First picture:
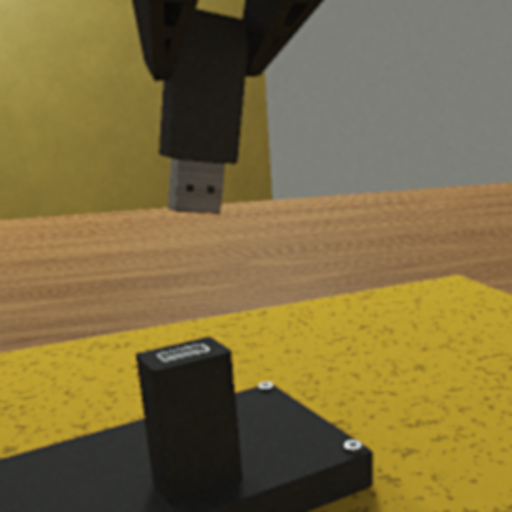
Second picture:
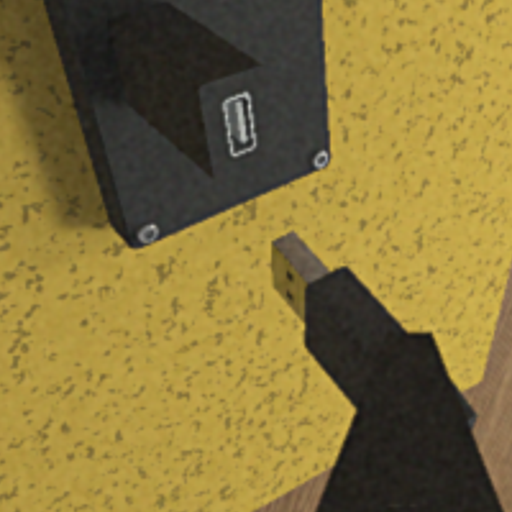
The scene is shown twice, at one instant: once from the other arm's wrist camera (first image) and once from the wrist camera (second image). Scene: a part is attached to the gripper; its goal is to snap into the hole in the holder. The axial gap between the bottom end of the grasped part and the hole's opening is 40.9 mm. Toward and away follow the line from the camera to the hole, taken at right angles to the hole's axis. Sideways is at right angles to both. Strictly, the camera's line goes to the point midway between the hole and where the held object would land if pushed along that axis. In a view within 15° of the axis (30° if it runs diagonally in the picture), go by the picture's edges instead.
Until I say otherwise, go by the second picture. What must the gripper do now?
Tilt the part's rear end 7 degrees toward the top of the picture and 8 degrees to the near side, pivoting on its leading end. Shift the part 14 mm toward the top of the picture and 9 mm to the far side. Then push it straight in.
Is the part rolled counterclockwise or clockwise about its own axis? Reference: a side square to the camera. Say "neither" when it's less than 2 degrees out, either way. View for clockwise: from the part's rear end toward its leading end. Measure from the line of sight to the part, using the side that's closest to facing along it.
Clockwise
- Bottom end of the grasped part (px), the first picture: (194, 212)
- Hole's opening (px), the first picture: (183, 352)
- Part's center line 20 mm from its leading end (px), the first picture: (201, 124)
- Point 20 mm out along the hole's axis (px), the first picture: (175, 282)
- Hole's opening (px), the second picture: (240, 125)
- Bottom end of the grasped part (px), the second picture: (282, 258)
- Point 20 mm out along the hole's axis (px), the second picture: (294, 166)
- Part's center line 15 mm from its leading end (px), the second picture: (334, 318)
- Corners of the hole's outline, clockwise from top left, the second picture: (225, 102), (246, 94), (253, 146), (233, 154)
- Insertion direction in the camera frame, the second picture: [-0.65, -0.50, 0.57]
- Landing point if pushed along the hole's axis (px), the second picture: (167, 155)
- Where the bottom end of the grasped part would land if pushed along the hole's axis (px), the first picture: (210, 370)
